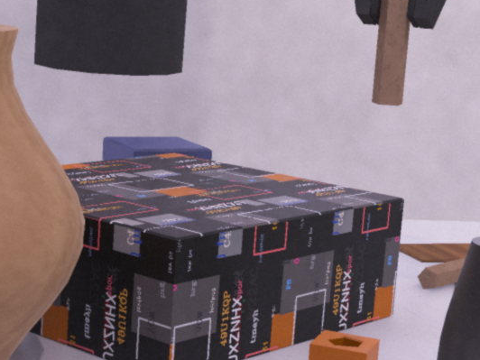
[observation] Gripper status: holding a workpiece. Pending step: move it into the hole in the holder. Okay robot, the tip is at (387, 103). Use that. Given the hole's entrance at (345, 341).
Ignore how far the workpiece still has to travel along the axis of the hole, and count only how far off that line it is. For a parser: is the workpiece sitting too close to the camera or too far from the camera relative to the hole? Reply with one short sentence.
It is too far from the camera.

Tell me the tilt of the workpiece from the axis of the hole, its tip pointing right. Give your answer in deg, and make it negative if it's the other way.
0

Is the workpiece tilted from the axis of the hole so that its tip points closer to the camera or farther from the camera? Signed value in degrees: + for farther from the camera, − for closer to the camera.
+1

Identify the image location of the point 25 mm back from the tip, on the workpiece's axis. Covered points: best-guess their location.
(396, 8)

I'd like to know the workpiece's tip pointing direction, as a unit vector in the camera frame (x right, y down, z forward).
[-0.05, 0.97, 0.22]

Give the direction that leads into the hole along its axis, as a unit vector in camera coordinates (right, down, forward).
[-0.05, 0.98, 0.20]

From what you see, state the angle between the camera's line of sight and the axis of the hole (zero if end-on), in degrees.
73°

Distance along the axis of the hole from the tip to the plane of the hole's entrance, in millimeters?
64.1 mm

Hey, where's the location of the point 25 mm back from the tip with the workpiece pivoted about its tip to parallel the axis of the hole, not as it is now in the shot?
(396, 8)

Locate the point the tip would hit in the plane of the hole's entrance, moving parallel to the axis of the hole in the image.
(365, 334)
